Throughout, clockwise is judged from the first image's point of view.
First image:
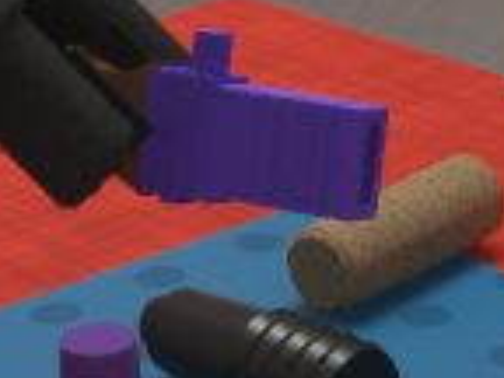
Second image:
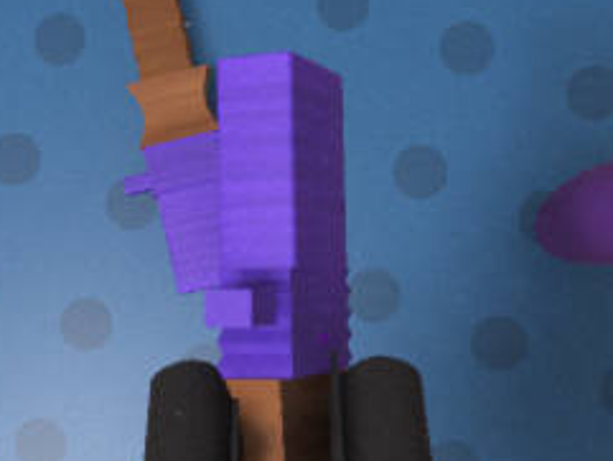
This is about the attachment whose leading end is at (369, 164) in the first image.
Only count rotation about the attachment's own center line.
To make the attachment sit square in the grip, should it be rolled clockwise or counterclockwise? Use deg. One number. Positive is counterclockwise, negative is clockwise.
23
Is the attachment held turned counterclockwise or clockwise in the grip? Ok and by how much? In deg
Clockwise, 23°
